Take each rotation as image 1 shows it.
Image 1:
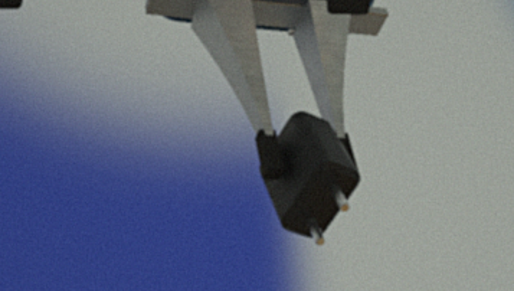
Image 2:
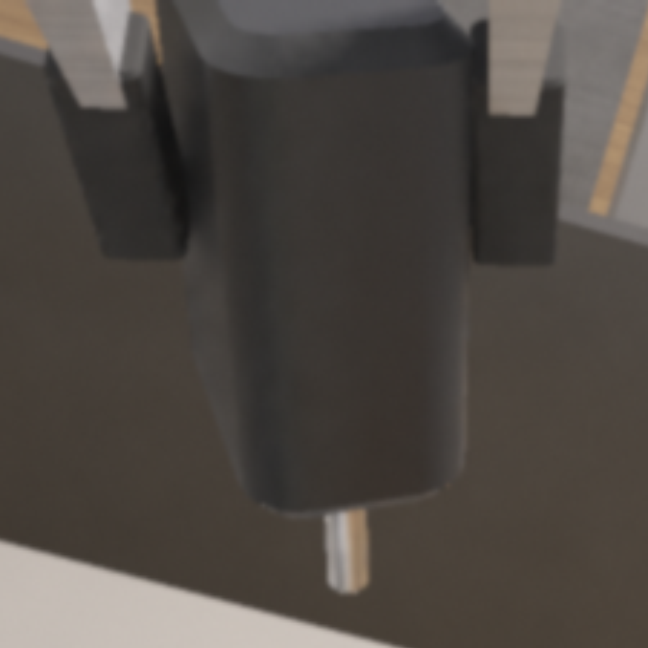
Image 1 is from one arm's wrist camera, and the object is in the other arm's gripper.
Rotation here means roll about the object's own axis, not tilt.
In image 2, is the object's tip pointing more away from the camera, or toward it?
Away

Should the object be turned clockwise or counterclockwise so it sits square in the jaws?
Counterclockwise

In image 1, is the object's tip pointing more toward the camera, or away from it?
Toward

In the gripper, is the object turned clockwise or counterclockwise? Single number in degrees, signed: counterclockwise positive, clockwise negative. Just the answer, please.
-19
